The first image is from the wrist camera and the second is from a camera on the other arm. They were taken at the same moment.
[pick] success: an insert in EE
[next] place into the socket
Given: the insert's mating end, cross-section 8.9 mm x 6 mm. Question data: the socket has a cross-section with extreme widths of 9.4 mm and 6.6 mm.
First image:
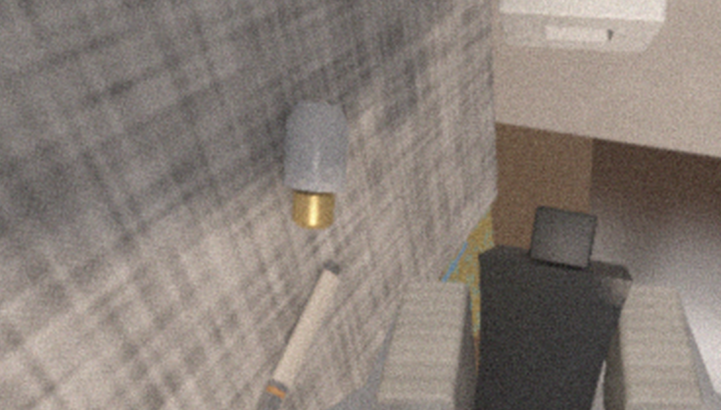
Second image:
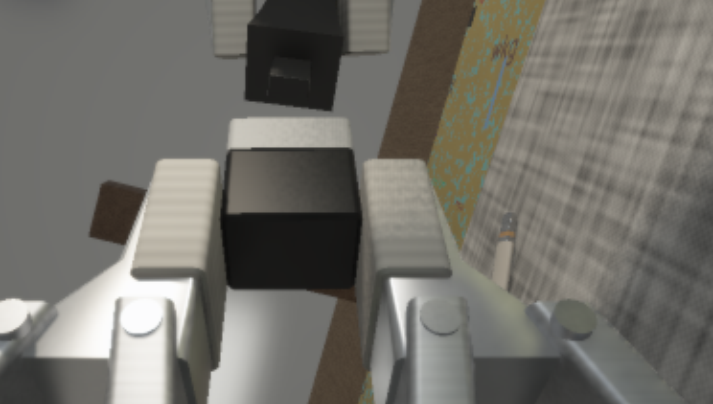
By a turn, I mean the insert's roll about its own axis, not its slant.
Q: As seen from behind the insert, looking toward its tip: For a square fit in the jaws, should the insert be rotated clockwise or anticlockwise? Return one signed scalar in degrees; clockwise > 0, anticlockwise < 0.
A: 5
